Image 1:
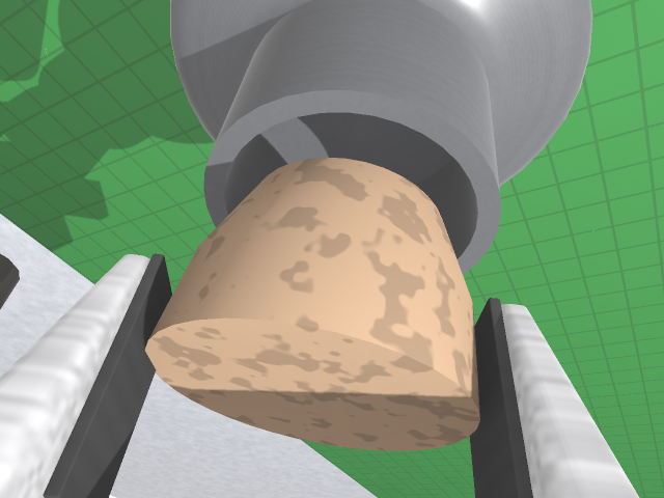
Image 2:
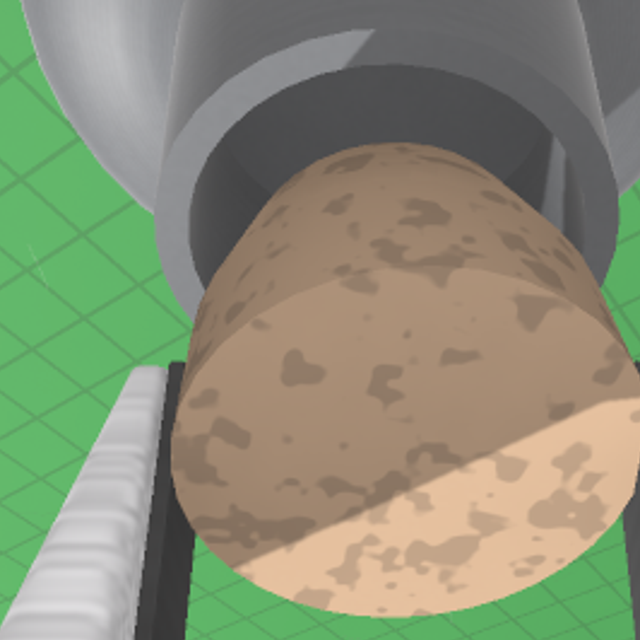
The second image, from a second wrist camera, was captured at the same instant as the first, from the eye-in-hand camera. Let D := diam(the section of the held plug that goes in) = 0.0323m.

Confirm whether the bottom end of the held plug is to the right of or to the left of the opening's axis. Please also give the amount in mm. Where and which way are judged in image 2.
Right, 0.1 mm
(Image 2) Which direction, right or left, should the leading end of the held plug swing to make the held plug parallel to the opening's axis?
Right
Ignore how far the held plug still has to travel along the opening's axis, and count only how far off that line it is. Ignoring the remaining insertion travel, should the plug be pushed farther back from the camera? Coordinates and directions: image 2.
No.
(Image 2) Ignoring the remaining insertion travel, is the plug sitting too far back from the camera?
Yes.
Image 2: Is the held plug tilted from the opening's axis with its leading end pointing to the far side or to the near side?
Far side
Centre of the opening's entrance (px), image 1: [348, 218]
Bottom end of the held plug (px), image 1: [346, 227]
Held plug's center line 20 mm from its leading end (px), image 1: [313, 374]
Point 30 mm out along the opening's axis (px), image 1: [312, 444]
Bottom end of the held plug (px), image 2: [390, 277]
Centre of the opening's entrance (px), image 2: [388, 246]
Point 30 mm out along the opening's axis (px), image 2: [399, 531]
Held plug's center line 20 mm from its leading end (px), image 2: [409, 442]
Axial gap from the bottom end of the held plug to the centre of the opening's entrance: 2.6 mm
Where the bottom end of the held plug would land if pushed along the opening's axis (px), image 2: [389, 256]
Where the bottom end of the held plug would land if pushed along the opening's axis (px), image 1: [348, 212]
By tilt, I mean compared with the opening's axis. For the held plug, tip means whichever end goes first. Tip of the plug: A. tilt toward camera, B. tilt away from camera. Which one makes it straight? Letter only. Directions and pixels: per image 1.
B
